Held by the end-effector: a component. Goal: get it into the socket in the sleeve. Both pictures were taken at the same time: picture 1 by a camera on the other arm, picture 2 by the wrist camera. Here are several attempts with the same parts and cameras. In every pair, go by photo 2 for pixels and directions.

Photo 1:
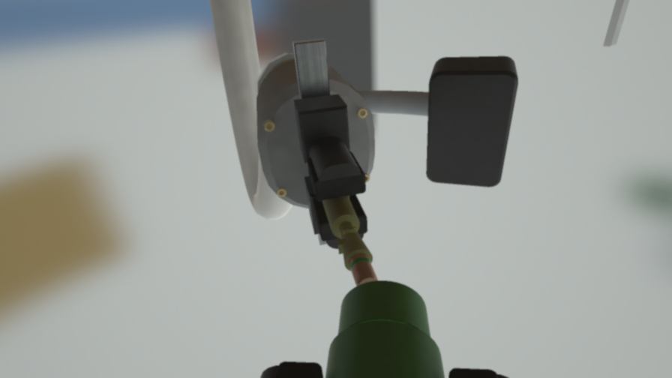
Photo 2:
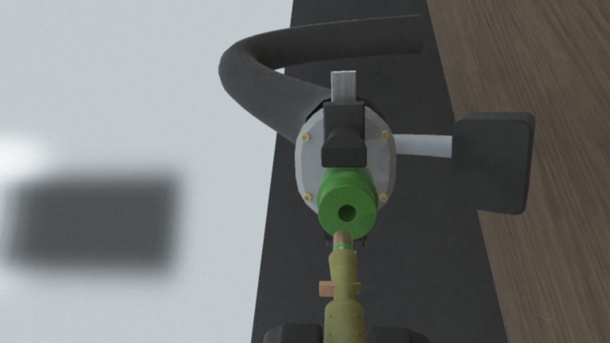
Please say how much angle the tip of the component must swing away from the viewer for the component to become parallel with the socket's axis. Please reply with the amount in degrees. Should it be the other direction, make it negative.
17.4
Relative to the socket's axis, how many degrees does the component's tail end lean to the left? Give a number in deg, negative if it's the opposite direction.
-1.4
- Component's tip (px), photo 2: (342, 236)
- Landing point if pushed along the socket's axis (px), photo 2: (343, 224)
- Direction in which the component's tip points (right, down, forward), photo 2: [0.07, -0.51, 0.86]

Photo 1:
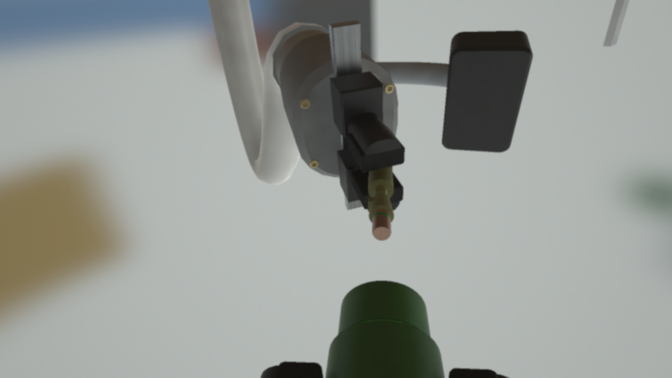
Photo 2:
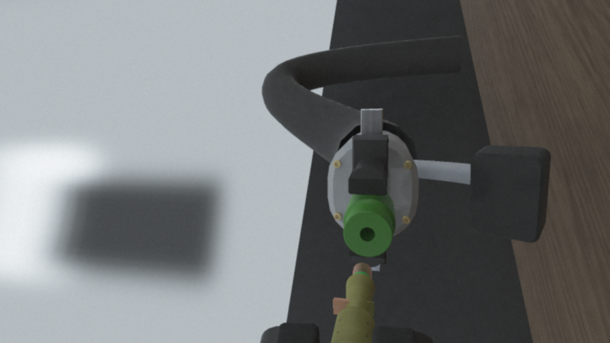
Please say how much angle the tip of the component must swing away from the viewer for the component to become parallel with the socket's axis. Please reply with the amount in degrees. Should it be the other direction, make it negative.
0.1
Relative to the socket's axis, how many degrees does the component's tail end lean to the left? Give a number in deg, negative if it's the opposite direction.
0.1
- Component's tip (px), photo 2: (362, 270)
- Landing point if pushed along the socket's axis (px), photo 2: (367, 234)
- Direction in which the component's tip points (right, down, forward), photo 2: [0.22, -0.19, 0.96]

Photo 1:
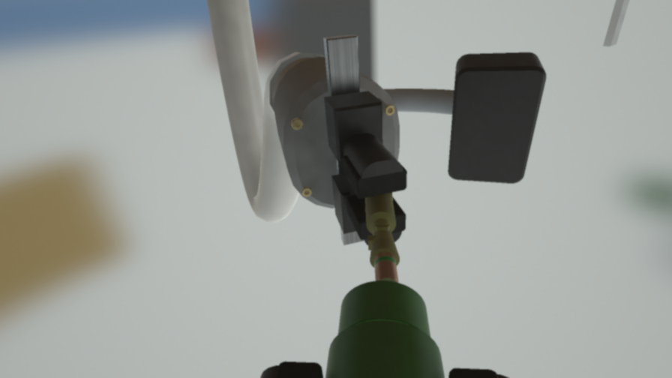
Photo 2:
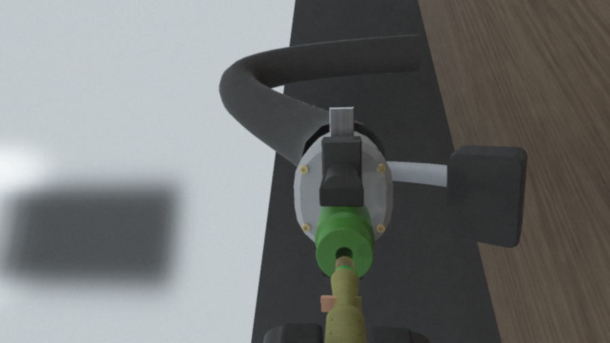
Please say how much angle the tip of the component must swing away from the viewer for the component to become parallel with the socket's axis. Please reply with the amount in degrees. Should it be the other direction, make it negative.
3.0
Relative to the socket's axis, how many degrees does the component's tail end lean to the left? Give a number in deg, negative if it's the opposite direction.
-0.4
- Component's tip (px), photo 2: (344, 263)
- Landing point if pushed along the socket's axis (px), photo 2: (344, 252)
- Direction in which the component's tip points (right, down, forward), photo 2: [0.10, -0.25, 0.96]

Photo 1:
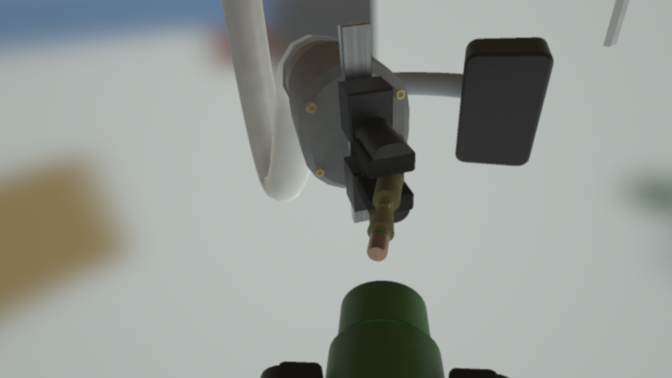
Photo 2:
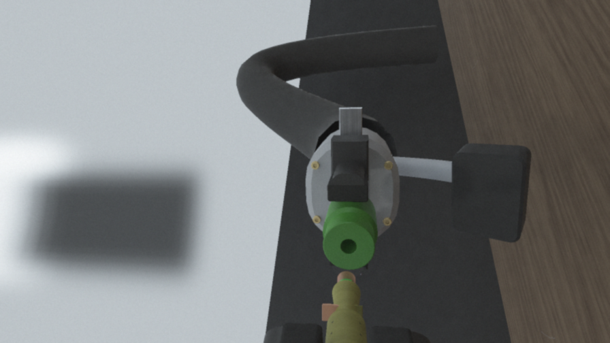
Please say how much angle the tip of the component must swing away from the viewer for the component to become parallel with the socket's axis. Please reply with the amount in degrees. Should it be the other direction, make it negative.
-7.4
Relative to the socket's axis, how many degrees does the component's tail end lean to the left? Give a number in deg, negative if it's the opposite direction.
-2.1
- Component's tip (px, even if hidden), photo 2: (346, 279)
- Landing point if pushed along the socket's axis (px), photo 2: (348, 250)
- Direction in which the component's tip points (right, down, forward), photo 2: [0.11, -0.10, 0.99]

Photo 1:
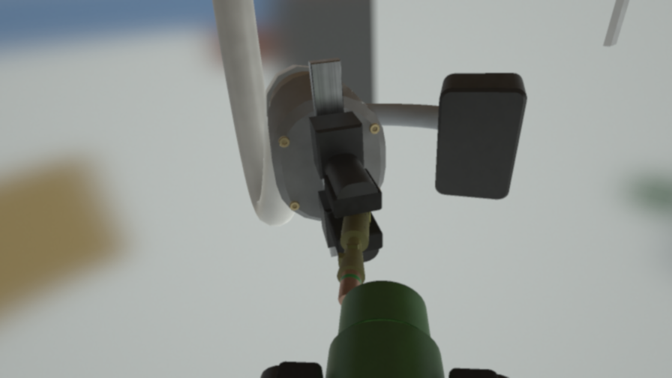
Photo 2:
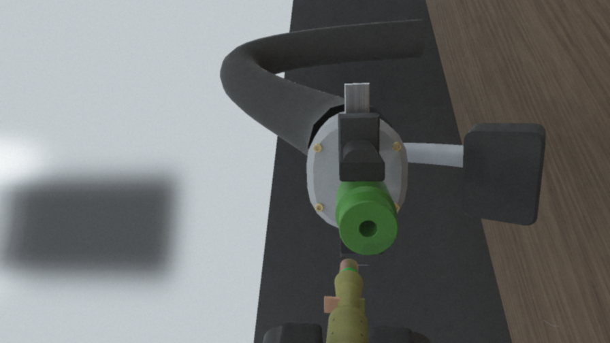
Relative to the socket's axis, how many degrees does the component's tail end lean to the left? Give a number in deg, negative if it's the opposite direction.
1.7
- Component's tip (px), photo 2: (349, 265)
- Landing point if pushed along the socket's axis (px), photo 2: (348, 253)
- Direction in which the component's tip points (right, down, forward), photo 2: [0.13, -0.23, 0.97]
